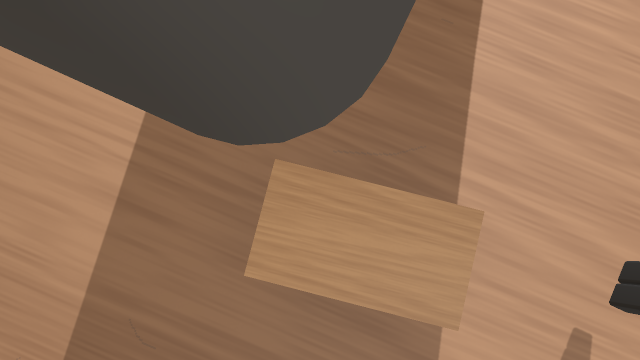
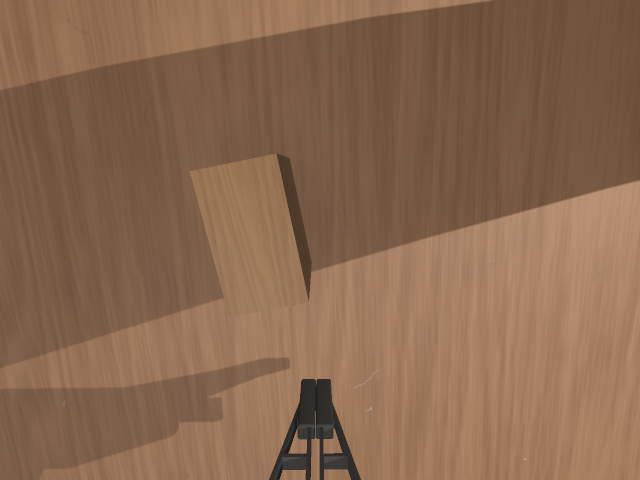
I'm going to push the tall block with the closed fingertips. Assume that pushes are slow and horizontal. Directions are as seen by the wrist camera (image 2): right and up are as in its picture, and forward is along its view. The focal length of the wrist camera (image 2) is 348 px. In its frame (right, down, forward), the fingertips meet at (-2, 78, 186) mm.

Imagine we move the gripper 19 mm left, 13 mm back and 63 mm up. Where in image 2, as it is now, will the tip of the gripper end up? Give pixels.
(277, 269)

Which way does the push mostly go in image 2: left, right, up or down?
up

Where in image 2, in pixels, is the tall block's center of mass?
(263, 226)

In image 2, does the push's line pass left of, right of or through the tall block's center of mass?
Through it

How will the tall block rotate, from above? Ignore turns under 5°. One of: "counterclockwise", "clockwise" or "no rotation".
no rotation
